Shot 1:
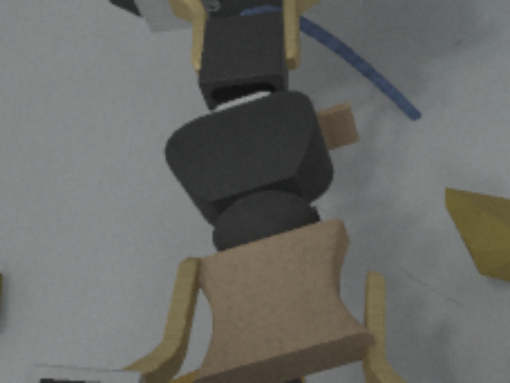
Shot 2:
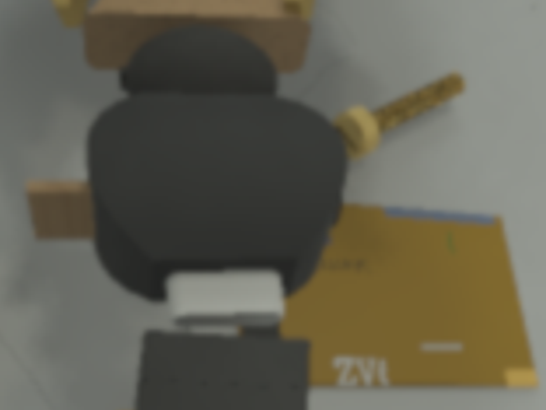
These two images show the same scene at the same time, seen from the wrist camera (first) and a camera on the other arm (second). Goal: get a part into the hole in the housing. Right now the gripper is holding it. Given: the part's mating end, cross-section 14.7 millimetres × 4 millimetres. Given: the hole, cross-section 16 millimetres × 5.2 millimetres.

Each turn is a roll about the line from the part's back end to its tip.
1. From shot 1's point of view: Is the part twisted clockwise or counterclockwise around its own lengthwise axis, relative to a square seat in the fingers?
counterclockwise
